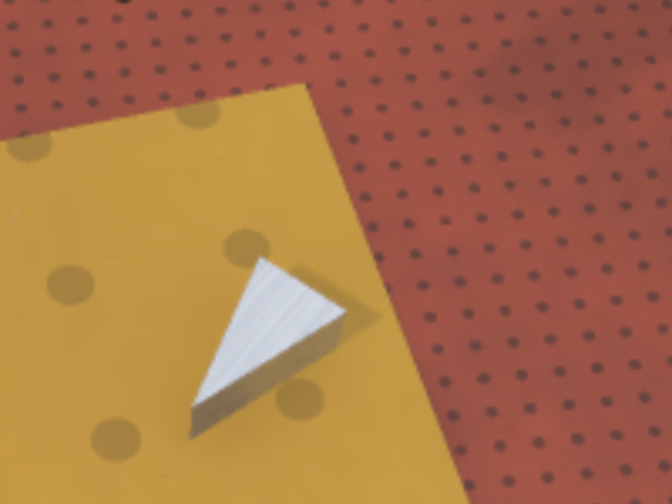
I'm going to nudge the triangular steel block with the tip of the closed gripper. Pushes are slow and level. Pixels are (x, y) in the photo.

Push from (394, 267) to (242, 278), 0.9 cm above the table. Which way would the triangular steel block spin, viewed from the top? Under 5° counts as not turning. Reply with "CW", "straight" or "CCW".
CCW
